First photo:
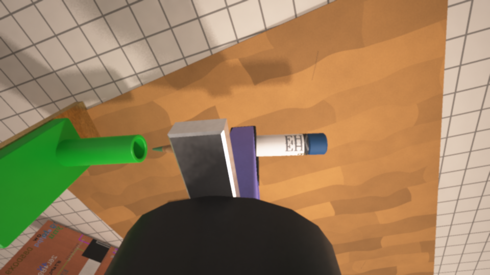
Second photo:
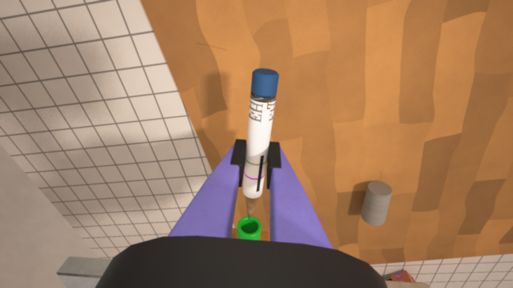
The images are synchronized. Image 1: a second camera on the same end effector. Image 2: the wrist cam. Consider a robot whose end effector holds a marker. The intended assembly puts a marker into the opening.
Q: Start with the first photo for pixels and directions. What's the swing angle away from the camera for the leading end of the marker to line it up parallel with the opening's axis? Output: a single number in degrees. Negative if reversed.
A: 1
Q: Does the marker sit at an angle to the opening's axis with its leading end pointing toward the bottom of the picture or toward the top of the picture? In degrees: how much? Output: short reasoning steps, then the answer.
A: Leading end at (152, 149)
50 mm back along its center line: (227, 146)
If it were straight, that would be at (226, 144)
The difference has a component of 2.0 px toward the bottom of the picture
At about 1.55 px/mm, that's 2.0 / 1.55 = 1.3 mm
Its back end leans asin(1.3 / 50) = 1° that way, so its leading end points toward the top of the picture
So: Up, 1°
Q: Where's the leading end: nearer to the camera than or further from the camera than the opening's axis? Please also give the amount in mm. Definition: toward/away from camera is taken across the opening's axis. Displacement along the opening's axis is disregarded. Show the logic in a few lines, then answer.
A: The first photo: leading end at (152, 149), opening at (140, 148)
The second photo: leading end at (249, 219), opening at (249, 225)
Let g be the gap along the axis, d the offset away from the first photo's camera, and s the offset downward in the first photo
s ≈ 1.1 mm
In the first photo it looks 7.6 mm out along the axis: 0.85 g + 0.52 d = 7.6
In the second photo it looks -0.5 mm across the axis (right is positive): 0.55 d + 0.83 s = -0.5
Solving: g = 10.5 mm, d = -2.6 mm
So: Nearer, 2.6 mm
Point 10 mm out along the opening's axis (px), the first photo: (154, 147)
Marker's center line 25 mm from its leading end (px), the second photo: (251, 195)
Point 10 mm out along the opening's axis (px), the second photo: (250, 217)
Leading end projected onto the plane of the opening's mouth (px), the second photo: (248, 228)
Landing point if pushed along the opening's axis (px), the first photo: (138, 150)
